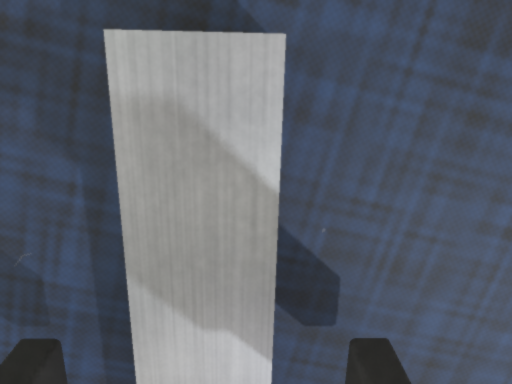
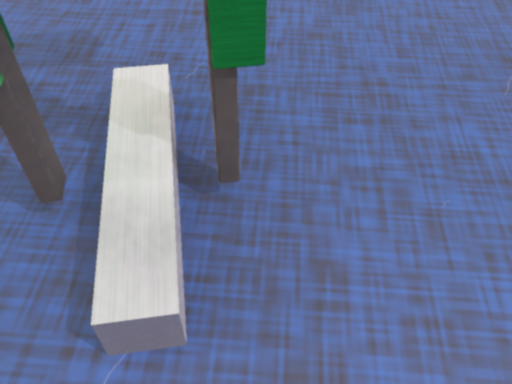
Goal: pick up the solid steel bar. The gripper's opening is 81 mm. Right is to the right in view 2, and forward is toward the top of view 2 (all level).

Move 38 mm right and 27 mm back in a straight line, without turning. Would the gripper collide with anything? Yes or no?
Yes
